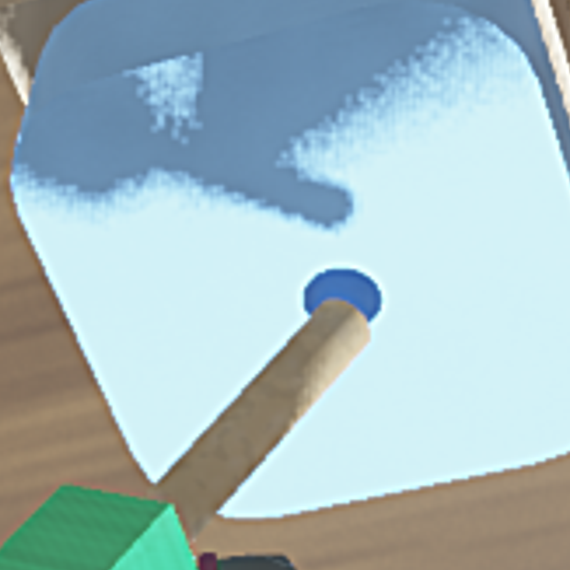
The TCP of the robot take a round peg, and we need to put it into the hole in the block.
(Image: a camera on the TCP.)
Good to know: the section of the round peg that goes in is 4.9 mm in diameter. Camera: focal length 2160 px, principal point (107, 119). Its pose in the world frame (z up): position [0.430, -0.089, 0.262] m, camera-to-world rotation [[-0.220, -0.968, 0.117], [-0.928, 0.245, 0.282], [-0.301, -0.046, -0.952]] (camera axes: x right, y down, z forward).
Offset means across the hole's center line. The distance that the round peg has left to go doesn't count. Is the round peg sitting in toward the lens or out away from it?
in
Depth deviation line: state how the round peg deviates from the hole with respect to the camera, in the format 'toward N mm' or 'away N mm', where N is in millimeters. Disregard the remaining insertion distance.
toward 6.0 mm
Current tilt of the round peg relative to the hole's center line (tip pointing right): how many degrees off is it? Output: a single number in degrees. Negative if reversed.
+29
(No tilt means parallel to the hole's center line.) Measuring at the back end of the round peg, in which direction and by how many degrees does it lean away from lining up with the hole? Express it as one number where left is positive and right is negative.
+29°
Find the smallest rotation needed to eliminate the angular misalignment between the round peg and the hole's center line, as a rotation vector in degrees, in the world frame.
[24, -5, 17]
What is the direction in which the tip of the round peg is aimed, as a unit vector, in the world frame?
[0.44, -0.49, -0.76]
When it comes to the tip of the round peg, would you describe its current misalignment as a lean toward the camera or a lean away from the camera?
Toward
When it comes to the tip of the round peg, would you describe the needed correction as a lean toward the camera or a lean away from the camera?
Away
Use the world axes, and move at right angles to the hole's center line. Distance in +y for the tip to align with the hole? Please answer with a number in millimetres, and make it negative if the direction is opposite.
+2.4
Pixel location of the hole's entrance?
(342, 299)
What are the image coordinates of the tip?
(346, 322)
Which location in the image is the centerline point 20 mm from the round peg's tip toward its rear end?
(205, 476)
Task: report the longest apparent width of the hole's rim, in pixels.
81 px
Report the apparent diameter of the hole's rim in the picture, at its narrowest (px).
64 px
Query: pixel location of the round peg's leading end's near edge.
(346, 298)
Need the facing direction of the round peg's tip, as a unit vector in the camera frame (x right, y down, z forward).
[0.59, -0.51, 0.63]
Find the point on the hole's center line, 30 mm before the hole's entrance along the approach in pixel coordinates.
(332, 545)
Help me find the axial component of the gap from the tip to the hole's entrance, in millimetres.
11.0 mm
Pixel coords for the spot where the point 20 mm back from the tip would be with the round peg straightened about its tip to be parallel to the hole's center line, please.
(341, 492)
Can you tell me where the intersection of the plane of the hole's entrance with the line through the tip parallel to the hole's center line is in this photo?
(349, 241)
